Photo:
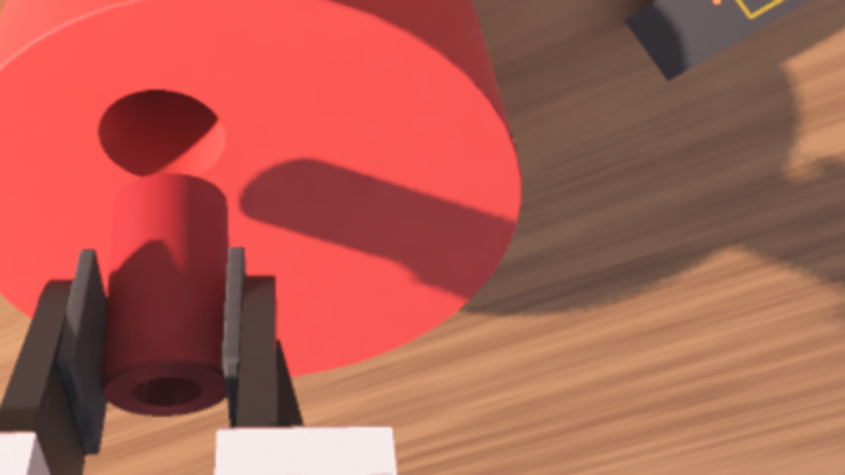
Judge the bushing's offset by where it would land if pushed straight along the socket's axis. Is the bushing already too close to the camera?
No

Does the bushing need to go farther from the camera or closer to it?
Closer to the camera, by 5 mm.

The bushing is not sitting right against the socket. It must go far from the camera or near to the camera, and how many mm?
Near to the camera, by 5 mm.

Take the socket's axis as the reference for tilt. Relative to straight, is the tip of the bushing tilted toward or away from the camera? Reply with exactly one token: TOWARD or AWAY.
TOWARD

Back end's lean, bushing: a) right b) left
a

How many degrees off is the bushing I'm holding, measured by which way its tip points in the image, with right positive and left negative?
-5.2°

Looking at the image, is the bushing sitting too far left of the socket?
No

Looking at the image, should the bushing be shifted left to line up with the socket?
Yes
